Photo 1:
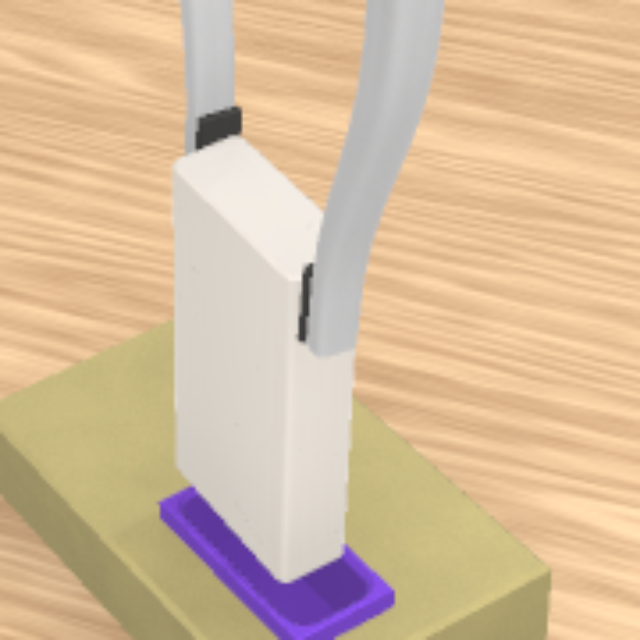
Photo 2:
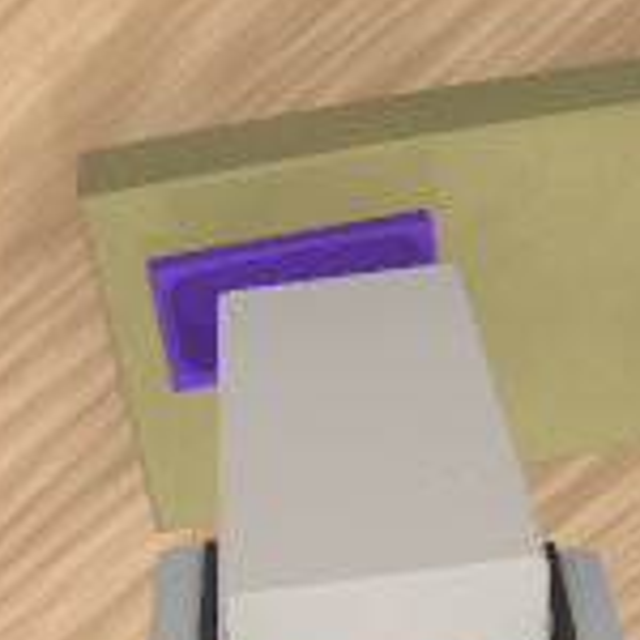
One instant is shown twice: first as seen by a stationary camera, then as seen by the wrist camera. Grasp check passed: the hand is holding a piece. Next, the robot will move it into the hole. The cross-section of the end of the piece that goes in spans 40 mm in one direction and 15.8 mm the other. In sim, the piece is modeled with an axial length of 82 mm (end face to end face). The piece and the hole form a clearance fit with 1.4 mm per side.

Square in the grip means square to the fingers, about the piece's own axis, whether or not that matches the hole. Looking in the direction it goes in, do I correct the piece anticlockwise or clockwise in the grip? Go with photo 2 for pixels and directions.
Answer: clockwise
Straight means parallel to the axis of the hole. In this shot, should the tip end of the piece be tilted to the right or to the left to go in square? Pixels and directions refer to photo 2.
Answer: It should be tilted to the left.
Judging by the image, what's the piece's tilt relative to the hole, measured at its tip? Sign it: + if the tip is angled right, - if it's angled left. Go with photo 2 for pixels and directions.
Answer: 3°
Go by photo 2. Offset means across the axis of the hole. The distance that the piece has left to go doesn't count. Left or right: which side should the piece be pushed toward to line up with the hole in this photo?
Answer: left
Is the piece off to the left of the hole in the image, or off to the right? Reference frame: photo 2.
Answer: It's off to the right.
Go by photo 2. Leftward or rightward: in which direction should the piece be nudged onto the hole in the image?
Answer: Leftward
